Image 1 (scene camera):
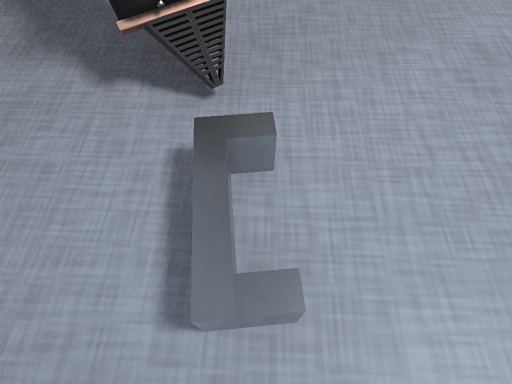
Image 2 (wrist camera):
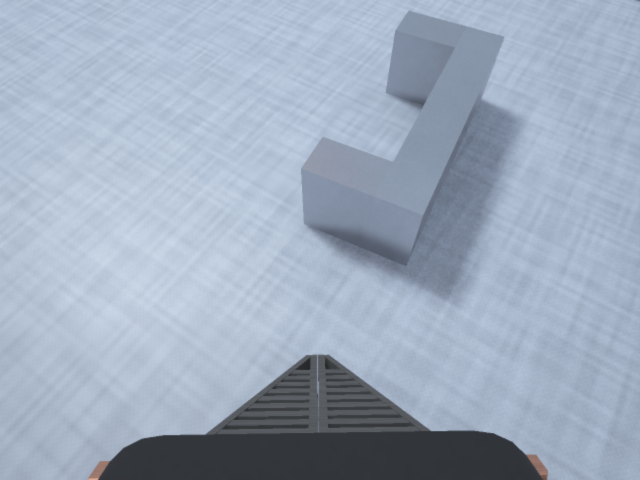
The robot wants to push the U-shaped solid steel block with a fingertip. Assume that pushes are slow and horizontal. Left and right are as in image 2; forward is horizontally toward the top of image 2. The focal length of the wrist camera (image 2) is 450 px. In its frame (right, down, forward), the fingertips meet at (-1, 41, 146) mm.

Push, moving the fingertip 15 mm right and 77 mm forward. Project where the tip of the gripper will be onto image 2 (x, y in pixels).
(354, 182)

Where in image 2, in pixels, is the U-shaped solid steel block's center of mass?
(421, 132)

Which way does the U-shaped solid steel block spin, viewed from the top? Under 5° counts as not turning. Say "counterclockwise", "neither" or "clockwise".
clockwise
